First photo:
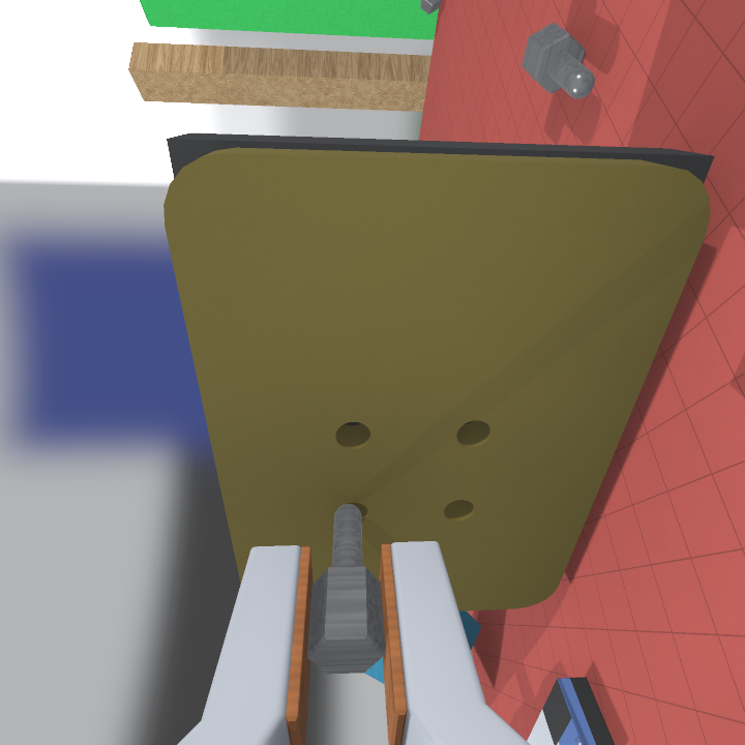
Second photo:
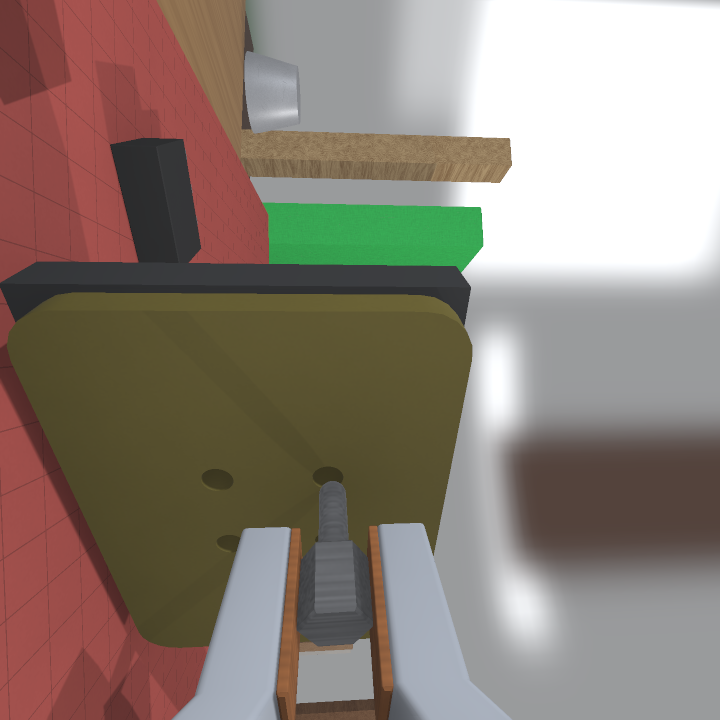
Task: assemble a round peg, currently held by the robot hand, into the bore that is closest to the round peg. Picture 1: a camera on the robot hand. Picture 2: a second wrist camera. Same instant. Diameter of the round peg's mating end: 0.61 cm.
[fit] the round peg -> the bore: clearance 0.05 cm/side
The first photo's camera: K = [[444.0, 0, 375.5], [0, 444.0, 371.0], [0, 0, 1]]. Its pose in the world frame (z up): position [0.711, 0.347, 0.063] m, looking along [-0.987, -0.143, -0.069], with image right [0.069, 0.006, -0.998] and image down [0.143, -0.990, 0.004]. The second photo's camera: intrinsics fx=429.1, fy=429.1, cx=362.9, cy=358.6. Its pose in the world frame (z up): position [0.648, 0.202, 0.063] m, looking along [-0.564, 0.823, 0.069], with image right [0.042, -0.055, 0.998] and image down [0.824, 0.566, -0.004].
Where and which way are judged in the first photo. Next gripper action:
Move the round peg 1.0 mm right and 2.2 mm away from the camera. Then guide it straight in.
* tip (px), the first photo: (348, 507)
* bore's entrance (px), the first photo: (352, 513)
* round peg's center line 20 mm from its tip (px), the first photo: (346, 590)
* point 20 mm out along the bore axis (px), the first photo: (354, 595)
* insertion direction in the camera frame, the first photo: [-0.06, -0.53, 0.85]
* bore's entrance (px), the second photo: (327, 477)
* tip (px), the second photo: (332, 484)
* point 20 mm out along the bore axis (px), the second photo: (326, 557)
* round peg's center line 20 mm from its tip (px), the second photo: (334, 564)
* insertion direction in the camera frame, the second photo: [-0.06, -0.53, 0.85]
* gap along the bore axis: 0.2 mm
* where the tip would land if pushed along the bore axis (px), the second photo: (332, 484)
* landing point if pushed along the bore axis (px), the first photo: (348, 507)
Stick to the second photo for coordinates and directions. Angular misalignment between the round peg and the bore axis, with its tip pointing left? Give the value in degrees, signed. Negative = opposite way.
+1
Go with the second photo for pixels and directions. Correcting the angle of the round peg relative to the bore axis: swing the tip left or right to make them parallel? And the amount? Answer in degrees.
right, 1 degree
